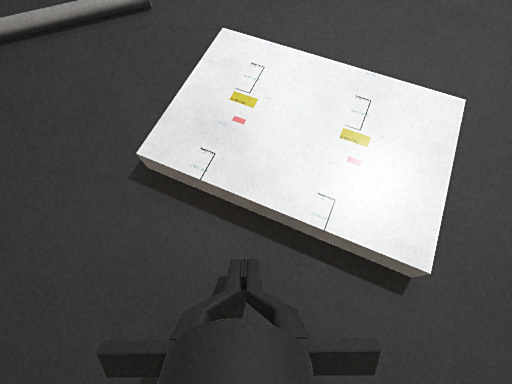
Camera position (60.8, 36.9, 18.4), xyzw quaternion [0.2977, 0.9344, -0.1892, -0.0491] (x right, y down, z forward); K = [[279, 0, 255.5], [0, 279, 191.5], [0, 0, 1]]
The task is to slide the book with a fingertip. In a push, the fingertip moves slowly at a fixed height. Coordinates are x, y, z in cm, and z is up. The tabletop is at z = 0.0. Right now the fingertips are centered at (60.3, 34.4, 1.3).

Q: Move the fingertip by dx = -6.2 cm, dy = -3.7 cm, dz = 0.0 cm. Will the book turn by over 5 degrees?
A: No.

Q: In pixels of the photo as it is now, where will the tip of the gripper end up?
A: (289, 168)

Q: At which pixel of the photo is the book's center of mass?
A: (303, 134)
